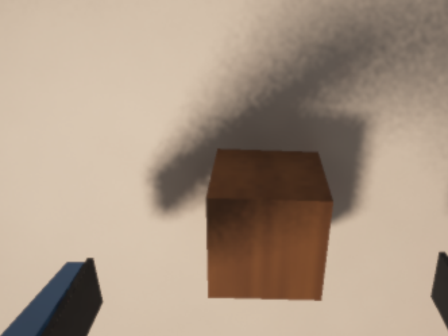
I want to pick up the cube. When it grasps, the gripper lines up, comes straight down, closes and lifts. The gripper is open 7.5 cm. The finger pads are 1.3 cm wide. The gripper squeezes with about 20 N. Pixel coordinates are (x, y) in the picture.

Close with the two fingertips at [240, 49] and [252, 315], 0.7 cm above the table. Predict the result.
It's held firmly, and lifts cleanly.
